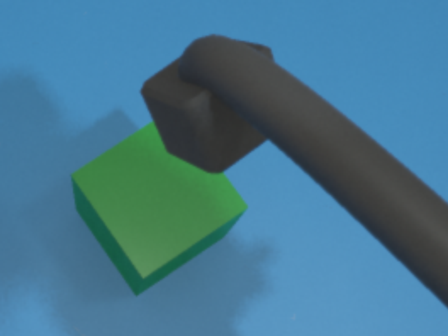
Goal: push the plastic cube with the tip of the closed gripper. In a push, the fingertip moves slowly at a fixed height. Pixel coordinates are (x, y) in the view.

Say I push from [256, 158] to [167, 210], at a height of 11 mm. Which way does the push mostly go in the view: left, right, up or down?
left

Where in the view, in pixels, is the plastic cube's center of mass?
[154, 208]

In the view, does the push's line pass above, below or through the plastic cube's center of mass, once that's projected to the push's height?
Through it

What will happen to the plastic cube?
It slides along with almost no turn.
